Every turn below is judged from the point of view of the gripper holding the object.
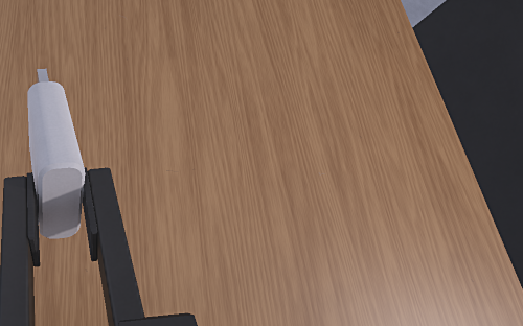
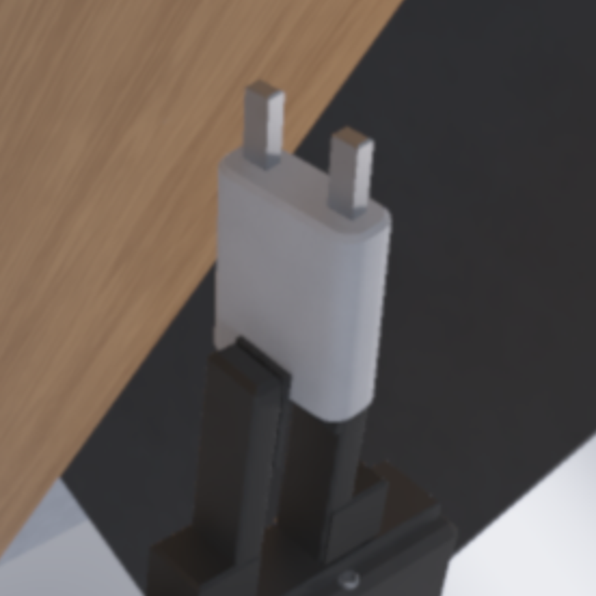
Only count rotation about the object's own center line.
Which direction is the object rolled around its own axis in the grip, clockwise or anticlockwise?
clockwise

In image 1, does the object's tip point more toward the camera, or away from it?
away
